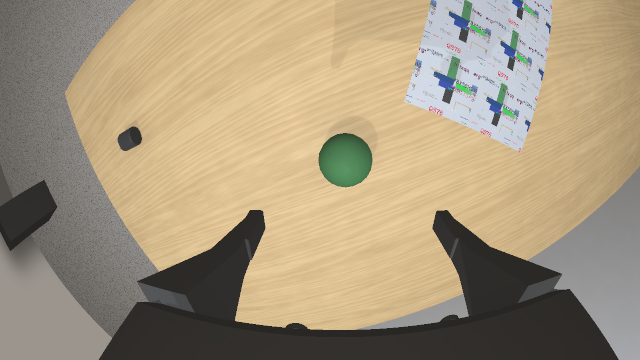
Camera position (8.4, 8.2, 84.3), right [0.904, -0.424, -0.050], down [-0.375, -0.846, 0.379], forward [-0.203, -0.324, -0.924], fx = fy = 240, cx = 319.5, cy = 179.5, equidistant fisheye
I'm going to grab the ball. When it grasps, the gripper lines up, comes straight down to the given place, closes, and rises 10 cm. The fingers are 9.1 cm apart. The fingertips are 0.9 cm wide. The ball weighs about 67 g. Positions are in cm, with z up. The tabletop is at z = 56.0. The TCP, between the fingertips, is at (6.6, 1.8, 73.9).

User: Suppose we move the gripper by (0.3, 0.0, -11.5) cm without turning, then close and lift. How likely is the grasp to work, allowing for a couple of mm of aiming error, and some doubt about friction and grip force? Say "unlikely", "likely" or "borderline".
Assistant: unlikely

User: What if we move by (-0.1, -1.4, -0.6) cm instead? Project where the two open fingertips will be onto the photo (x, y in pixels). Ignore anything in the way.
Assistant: (277, 234) and (432, 233)

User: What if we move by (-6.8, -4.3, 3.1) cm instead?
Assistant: (205, 326) and (348, 342)

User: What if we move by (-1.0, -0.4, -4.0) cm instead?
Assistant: (270, 199) and (402, 200)

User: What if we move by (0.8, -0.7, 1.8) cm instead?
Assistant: (275, 246) and (461, 242)
